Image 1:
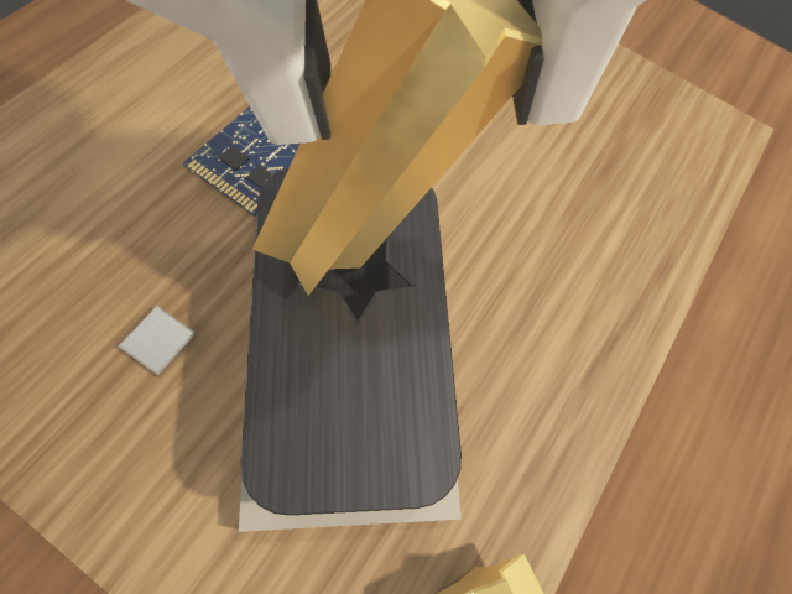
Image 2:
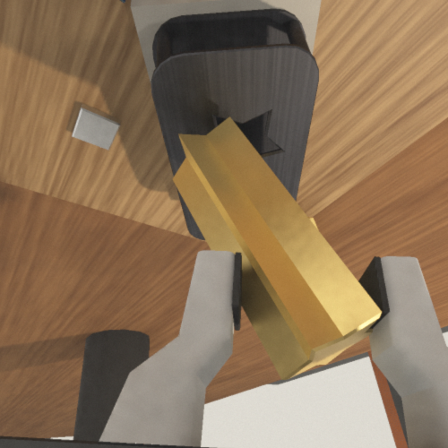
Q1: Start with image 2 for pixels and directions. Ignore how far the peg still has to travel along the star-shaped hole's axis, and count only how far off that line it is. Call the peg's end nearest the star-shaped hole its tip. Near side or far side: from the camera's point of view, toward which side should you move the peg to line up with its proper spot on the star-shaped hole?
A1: Far side
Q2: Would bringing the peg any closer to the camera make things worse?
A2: Yes
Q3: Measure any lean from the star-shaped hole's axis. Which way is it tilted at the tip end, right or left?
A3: left
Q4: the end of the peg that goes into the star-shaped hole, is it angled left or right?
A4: left
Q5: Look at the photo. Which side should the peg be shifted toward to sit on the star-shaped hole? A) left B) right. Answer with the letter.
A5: B
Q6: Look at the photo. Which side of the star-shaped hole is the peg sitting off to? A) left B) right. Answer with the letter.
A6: A
